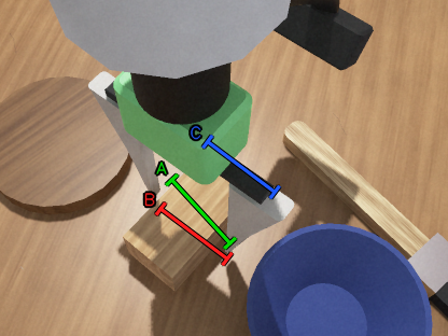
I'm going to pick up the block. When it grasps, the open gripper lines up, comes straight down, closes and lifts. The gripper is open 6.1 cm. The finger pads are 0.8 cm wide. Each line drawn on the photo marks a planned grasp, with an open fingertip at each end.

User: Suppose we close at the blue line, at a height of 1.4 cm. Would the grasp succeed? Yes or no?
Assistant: No
